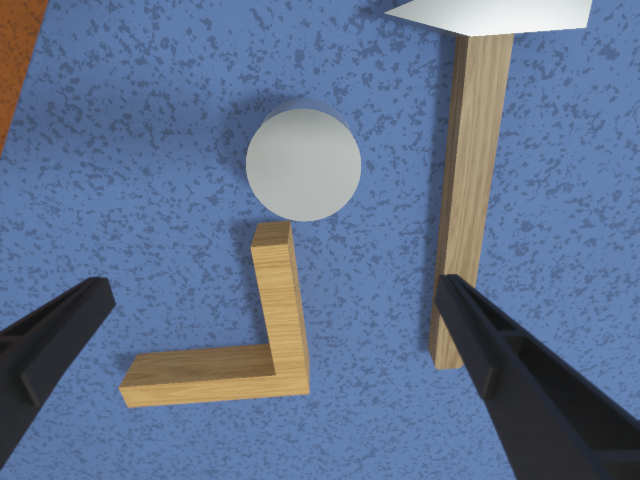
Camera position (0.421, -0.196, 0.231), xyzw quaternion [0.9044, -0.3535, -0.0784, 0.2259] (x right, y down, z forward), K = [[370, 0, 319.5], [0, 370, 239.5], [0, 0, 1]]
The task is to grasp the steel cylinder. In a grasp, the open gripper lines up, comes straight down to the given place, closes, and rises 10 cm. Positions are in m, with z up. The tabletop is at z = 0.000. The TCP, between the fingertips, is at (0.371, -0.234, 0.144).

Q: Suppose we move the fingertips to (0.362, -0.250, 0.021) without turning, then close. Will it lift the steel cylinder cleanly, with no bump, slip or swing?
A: No.

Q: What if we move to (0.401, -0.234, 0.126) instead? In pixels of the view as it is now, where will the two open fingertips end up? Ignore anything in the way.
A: (197, 200) and (500, 198)

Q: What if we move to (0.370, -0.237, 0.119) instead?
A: (154, 256) and (419, 255)
